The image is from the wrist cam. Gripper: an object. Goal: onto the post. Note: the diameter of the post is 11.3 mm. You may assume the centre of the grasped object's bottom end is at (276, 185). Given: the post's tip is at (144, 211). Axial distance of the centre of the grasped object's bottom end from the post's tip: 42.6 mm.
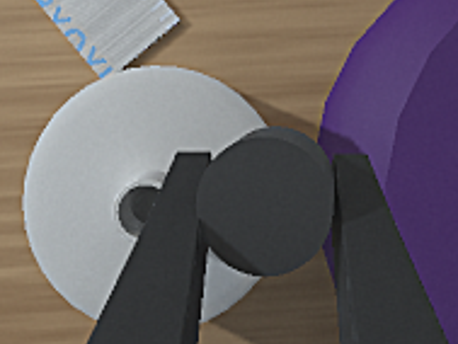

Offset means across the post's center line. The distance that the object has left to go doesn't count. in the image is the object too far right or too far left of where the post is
too far right

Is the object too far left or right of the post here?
right

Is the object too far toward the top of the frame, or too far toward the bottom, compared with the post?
Too far toward the top

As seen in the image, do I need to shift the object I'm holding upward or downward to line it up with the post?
downward

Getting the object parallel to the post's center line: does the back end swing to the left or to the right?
right

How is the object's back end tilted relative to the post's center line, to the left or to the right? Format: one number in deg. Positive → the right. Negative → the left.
-7.9

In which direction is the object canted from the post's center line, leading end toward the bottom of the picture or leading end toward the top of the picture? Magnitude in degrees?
2.2° up
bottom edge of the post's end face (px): (144, 244)
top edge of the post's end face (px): (145, 178)
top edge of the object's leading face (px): (276, 126)
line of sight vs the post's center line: 9.6°
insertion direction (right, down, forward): [-0.05, 0.11, 0.99]
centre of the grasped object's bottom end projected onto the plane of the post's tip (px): (263, 159)
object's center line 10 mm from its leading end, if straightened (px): (281, 194)
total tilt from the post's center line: 8.2°
